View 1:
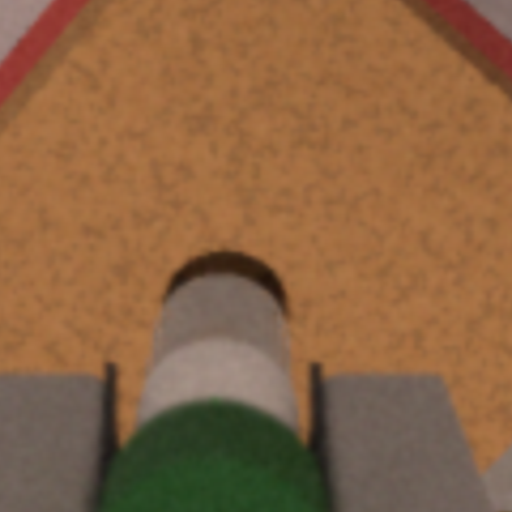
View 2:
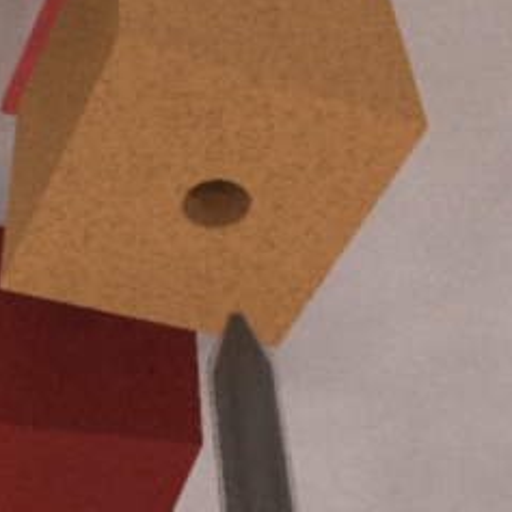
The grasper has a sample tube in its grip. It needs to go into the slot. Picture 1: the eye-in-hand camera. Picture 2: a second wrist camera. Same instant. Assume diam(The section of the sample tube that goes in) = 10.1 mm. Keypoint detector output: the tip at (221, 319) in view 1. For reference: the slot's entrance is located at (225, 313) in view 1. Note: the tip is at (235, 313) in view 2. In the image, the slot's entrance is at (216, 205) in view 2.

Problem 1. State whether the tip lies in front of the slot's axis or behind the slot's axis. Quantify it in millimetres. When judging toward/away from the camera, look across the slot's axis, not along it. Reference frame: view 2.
behind, 4 mm
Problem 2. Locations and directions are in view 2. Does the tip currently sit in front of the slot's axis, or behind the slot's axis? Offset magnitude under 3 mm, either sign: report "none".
behind
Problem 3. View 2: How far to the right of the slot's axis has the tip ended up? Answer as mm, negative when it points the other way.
1
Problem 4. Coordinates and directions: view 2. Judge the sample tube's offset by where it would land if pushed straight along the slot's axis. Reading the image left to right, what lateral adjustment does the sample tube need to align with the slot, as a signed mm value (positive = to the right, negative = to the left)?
-1 mm
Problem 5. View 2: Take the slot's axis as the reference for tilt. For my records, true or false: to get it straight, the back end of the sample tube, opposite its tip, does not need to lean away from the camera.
True
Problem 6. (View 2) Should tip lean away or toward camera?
away
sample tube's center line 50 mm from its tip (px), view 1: (215, 475)
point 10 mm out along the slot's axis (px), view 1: (226, 342)
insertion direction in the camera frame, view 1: [0.00, -0.30, 0.95]
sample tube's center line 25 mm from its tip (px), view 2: (254, 470)
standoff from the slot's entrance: 19 mm
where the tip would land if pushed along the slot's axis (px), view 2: (226, 221)
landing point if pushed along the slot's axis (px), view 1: (221, 267)
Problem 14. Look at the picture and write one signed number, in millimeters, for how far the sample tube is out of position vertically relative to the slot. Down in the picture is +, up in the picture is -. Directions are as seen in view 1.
-4 mm
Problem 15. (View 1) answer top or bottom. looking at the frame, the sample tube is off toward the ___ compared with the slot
top
